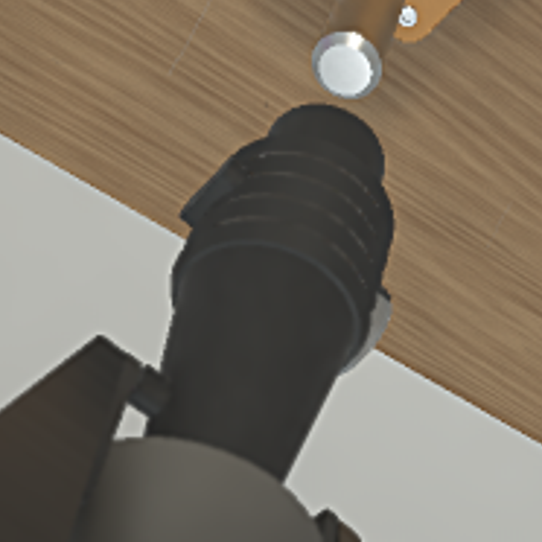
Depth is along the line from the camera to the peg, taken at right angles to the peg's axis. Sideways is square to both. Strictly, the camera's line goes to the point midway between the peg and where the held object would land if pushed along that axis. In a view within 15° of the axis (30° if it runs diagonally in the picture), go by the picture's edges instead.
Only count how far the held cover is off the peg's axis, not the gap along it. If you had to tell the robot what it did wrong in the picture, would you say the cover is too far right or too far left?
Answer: I'd say it's too far right.
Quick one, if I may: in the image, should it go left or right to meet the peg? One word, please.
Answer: left
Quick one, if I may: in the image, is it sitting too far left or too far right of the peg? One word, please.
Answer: right
